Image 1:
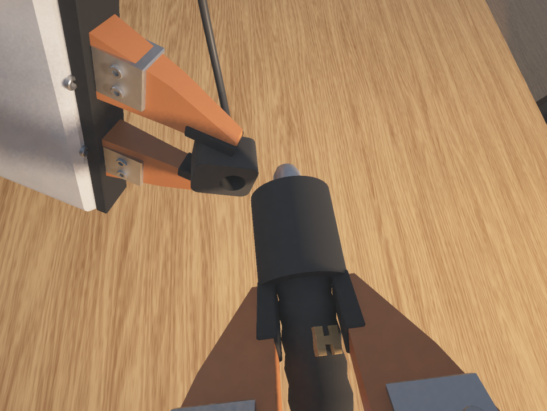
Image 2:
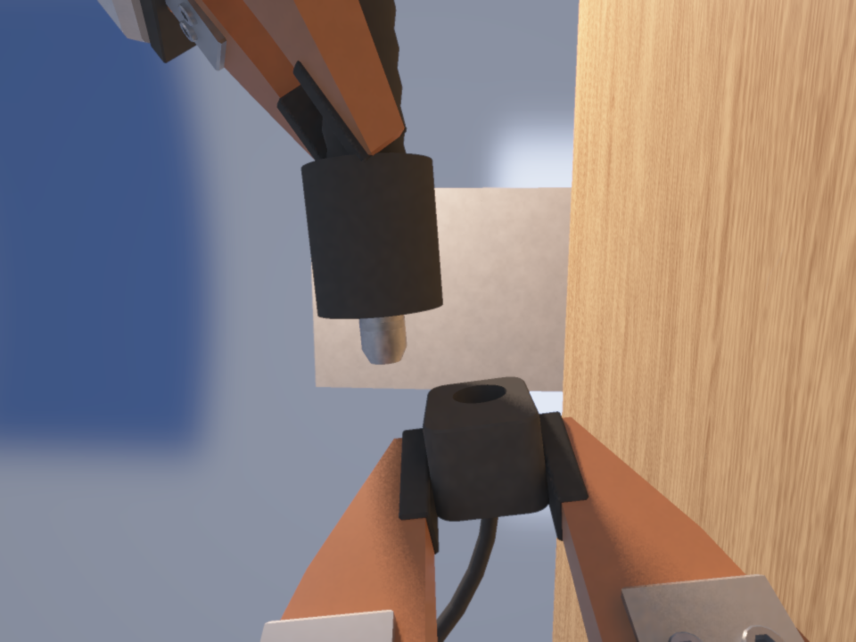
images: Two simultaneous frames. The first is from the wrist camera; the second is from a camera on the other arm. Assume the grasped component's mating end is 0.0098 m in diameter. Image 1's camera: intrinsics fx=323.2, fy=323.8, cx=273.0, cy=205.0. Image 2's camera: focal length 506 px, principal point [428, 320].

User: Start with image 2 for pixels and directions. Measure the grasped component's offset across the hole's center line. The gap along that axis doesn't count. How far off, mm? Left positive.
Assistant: 17.7 mm
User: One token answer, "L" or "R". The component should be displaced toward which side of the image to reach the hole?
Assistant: R
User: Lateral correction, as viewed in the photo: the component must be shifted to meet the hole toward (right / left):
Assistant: Right
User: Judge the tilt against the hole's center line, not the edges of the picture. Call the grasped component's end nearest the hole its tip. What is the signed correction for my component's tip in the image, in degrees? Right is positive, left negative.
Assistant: 4°
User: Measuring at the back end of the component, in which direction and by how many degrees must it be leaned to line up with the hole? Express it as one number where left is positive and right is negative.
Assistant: +4°
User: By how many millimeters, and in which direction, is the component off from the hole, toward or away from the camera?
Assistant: 16.2 mm away from the camera
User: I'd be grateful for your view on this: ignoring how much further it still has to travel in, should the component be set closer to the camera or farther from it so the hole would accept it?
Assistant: closer
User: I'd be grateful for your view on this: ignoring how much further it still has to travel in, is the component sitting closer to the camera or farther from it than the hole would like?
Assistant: farther
